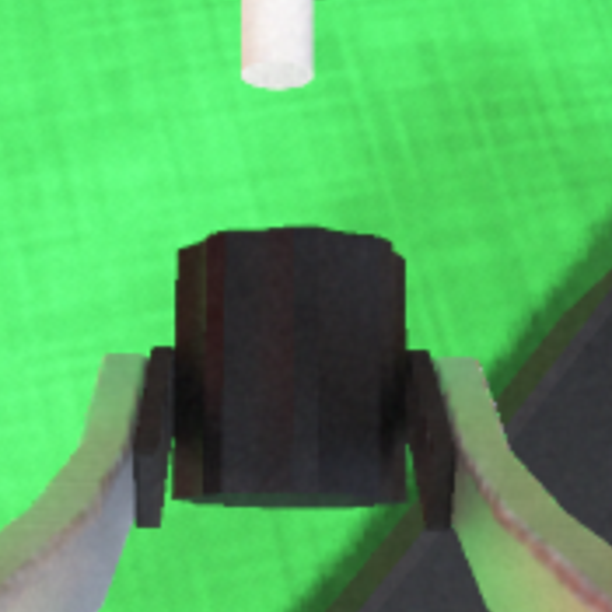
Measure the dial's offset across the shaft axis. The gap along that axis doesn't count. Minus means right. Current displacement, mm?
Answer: -1 mm
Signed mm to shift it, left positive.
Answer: 1 mm
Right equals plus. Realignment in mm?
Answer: -1 mm
